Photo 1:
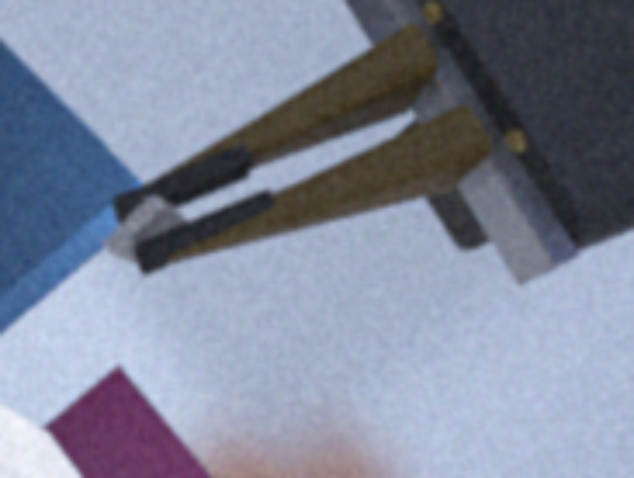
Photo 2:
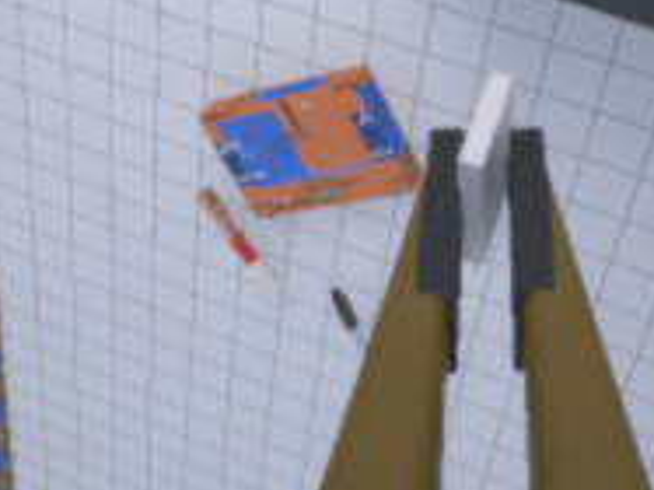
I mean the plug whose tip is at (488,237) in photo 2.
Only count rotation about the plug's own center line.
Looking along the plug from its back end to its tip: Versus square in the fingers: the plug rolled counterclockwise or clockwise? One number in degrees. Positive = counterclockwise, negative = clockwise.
-17
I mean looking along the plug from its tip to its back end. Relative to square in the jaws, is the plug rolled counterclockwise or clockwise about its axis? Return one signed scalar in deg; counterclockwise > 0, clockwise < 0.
17
